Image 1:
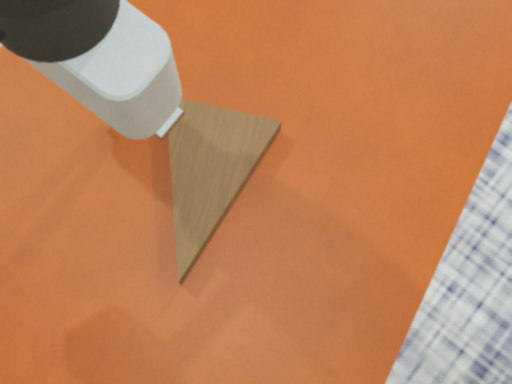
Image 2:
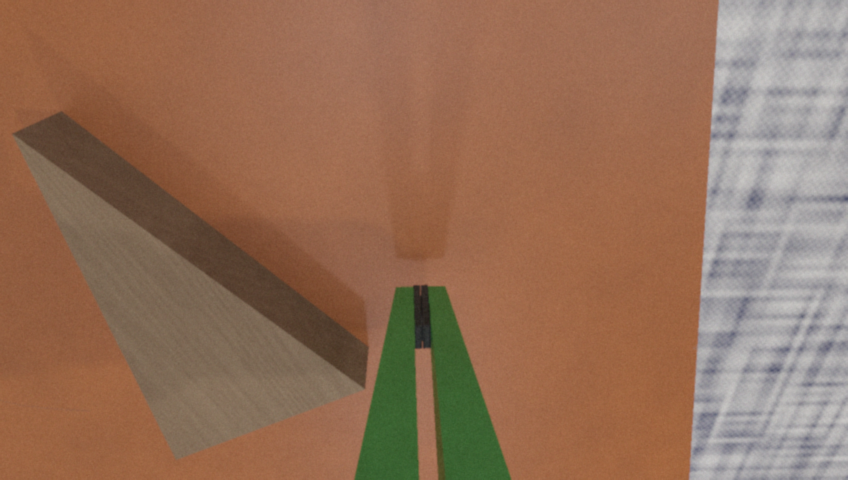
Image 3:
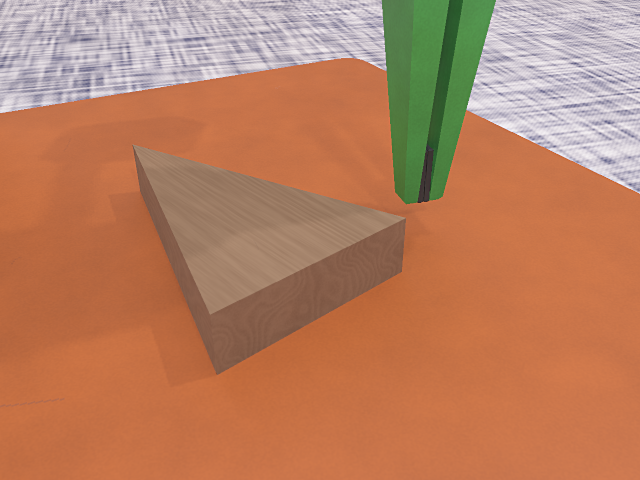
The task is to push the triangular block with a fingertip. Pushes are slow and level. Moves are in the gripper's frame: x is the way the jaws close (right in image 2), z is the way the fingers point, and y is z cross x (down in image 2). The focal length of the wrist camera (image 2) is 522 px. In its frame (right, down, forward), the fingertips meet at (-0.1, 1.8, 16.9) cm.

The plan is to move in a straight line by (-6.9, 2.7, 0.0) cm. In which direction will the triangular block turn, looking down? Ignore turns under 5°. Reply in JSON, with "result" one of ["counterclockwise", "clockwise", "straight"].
{"result": "clockwise"}

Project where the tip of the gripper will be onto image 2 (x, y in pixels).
(221, 363)
